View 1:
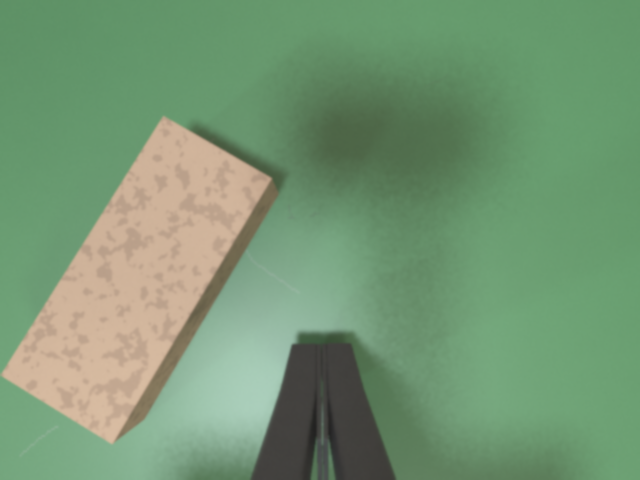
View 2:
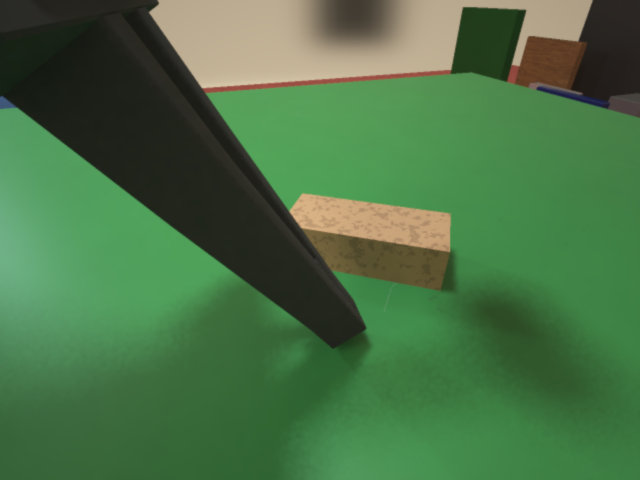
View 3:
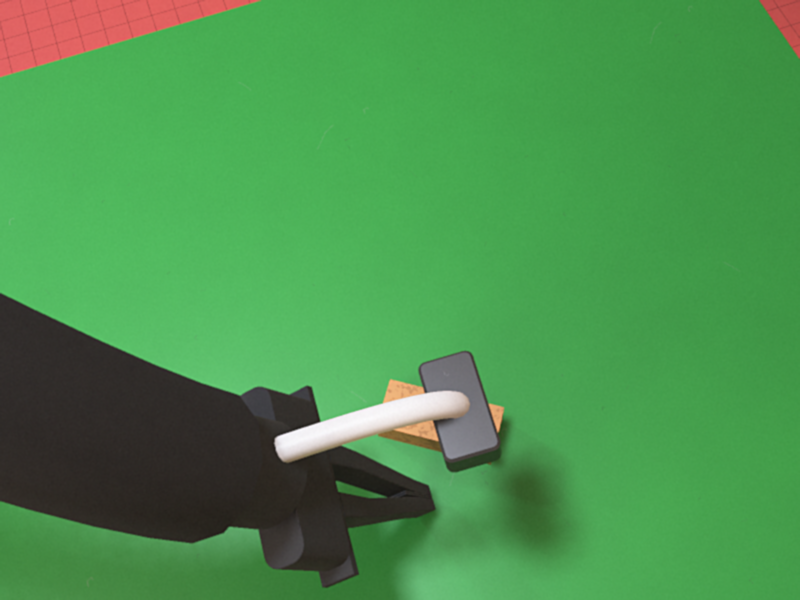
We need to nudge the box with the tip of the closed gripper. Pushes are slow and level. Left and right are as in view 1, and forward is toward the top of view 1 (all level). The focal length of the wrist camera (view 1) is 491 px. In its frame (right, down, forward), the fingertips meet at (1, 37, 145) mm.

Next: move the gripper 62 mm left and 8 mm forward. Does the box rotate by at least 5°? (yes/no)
yes
